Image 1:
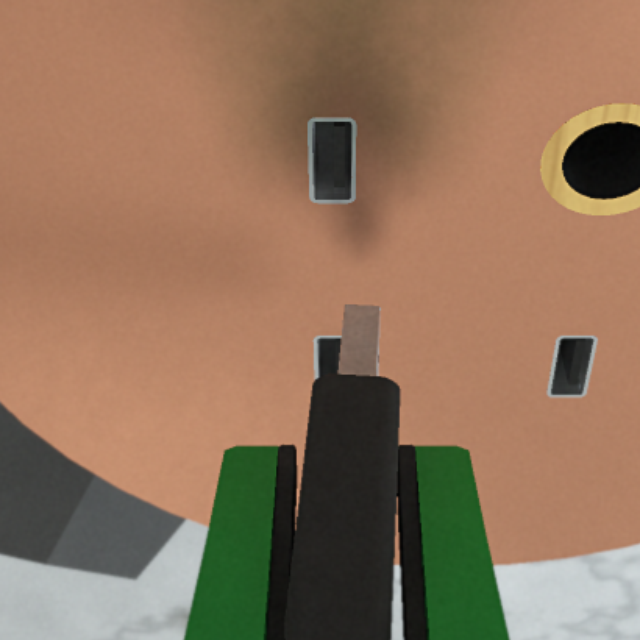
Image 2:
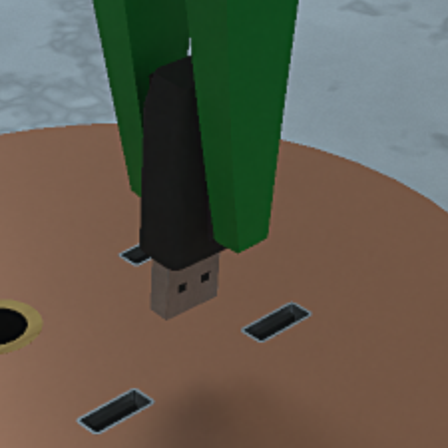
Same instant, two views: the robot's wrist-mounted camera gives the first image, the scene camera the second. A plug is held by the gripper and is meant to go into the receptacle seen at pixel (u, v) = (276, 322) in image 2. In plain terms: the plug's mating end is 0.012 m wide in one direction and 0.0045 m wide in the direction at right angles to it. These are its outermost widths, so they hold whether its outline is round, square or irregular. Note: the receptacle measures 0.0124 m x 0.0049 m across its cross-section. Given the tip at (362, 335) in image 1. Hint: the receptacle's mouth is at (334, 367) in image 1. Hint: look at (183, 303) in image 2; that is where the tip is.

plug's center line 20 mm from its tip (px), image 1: (352, 471)
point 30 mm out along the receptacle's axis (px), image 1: (332, 551)
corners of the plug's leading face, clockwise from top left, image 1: (344, 302), (380, 304), (378, 366), (344, 365)
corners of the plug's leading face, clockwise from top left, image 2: (149, 309), (200, 285), (217, 296), (166, 321)
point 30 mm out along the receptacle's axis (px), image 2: (275, 181)
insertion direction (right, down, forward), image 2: [0.01, 0.83, 0.55]
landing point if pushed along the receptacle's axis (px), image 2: (186, 355)
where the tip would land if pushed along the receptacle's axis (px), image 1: (361, 274)
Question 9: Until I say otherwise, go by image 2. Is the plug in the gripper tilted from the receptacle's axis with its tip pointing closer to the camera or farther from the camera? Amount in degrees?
1 deg farther
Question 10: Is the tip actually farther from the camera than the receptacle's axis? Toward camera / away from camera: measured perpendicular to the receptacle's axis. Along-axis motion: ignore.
no
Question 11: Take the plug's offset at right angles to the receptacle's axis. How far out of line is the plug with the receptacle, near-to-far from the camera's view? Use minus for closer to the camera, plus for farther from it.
-9.6 mm
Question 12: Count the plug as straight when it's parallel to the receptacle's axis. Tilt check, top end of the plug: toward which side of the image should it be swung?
Left
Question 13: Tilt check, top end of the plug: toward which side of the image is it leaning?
Right
